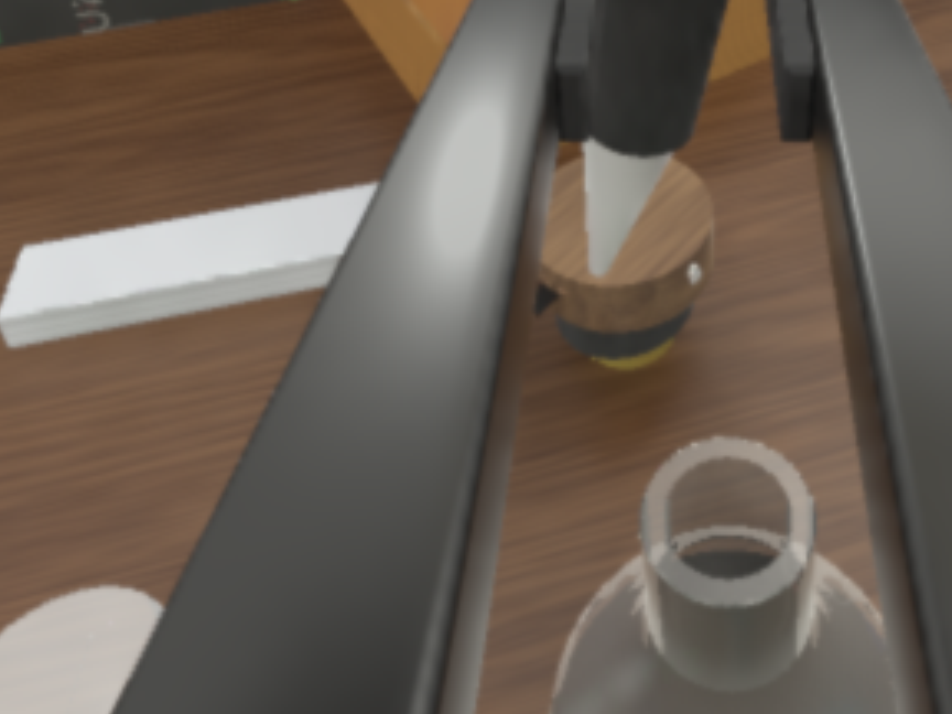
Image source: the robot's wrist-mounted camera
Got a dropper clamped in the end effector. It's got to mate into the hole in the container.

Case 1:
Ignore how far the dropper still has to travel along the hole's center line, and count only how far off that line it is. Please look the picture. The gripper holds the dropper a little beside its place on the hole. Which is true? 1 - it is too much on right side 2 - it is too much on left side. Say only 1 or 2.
2
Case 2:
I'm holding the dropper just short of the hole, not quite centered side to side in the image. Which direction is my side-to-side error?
Leftward.
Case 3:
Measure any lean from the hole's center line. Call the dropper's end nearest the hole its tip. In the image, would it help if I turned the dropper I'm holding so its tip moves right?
Yes
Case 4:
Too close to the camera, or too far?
Too close.
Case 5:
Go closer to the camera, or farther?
Farther.
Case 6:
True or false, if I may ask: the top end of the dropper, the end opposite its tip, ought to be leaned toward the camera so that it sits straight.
True
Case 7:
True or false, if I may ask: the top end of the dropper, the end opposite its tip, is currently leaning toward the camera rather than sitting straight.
False
